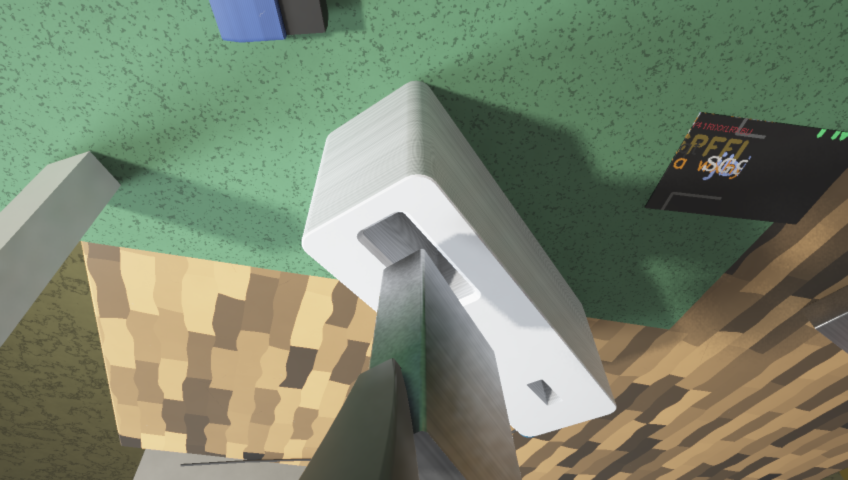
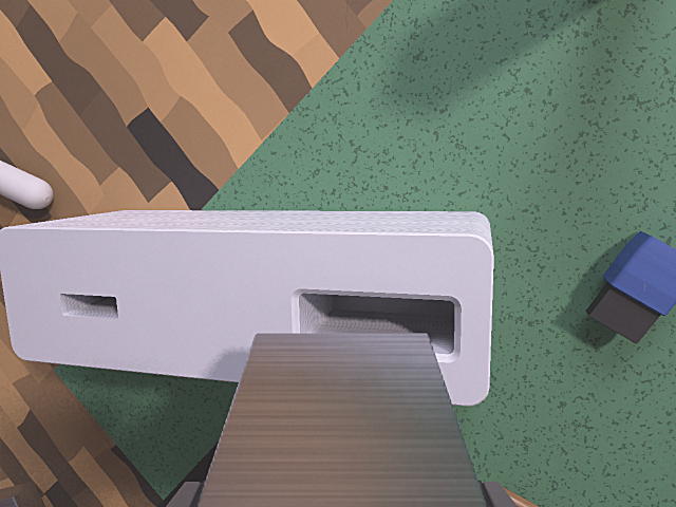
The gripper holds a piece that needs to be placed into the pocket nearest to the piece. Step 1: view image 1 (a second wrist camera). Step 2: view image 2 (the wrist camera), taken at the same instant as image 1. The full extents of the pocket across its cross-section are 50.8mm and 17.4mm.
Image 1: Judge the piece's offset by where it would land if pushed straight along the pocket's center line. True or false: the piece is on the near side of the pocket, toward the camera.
False
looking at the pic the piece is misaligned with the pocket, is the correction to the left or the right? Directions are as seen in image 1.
to the left
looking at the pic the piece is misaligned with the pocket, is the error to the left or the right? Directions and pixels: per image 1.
to the right
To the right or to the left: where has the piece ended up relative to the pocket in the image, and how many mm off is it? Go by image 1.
To the right, 5.8 mm
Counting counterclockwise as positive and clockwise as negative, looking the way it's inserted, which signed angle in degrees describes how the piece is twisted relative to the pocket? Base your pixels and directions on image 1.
-2.5°
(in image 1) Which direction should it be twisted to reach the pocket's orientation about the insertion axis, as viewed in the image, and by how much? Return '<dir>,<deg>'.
counterclockwise,2.5
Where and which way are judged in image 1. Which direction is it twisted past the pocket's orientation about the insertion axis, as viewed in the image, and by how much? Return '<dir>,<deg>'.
clockwise,2.5
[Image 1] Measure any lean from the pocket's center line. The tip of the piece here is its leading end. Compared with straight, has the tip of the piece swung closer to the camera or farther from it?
farther
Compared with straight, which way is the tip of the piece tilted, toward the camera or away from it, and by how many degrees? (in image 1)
Away from the camera, 17.4°
